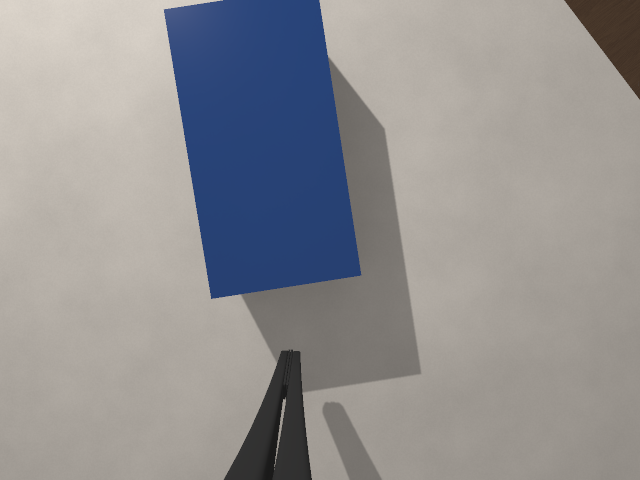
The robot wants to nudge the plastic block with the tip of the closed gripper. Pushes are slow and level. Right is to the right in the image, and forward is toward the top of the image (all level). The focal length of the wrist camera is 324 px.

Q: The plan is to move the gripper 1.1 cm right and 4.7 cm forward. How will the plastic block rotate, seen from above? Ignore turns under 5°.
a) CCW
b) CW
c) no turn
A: a

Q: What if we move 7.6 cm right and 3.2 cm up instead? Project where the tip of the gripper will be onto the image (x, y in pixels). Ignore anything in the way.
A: (515, 392)
